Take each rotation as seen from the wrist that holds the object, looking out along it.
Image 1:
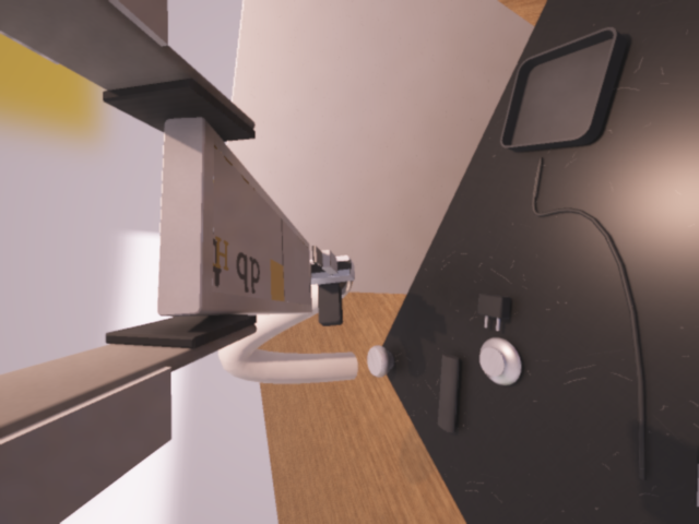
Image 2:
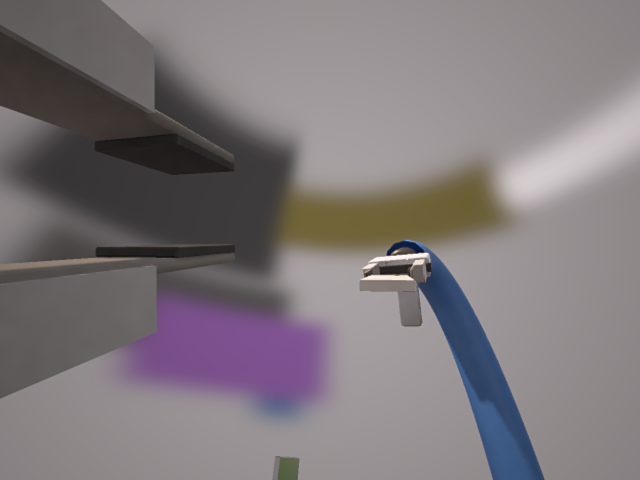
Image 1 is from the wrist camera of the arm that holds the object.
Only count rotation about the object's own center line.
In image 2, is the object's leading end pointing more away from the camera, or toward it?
Toward
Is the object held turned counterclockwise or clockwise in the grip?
Counterclockwise
